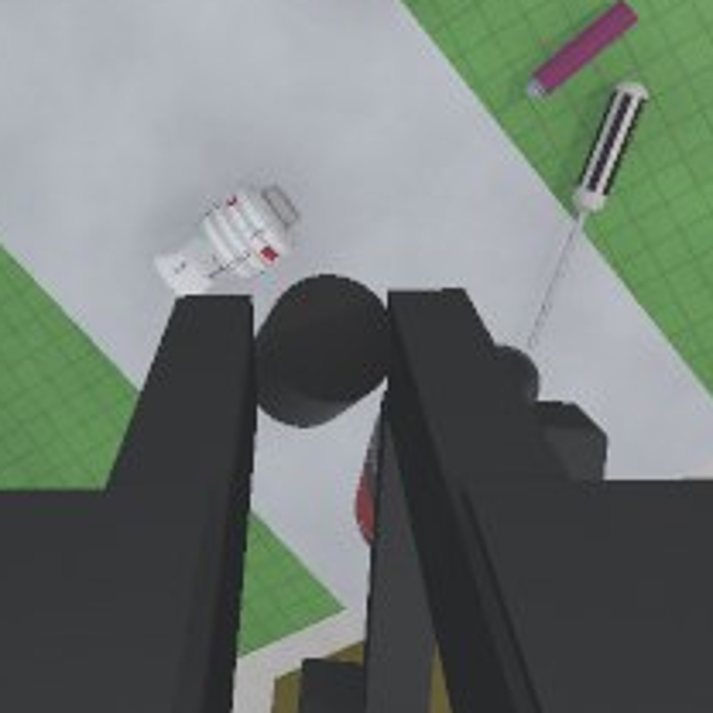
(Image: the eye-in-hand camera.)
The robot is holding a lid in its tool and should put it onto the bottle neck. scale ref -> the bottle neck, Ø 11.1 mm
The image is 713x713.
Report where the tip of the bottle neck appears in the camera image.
[502, 379]
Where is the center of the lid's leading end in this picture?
[301, 370]
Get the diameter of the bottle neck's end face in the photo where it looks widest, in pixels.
77
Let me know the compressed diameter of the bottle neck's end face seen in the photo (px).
70
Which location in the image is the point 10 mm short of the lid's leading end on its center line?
[316, 354]
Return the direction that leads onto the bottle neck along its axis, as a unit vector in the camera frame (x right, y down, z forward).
[0.07, 0.35, 0.93]
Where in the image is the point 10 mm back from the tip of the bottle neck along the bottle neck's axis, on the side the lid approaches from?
[516, 359]
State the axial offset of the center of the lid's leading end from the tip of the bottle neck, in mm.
2.7
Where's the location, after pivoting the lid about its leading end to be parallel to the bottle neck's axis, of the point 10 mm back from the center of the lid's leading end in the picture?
[299, 350]
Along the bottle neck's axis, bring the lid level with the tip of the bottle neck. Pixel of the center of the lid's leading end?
[301, 375]
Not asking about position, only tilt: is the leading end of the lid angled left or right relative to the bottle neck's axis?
Left
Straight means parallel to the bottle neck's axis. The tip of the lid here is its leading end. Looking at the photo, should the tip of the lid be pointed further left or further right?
It should be pointed further right.
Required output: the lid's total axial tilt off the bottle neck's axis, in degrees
13
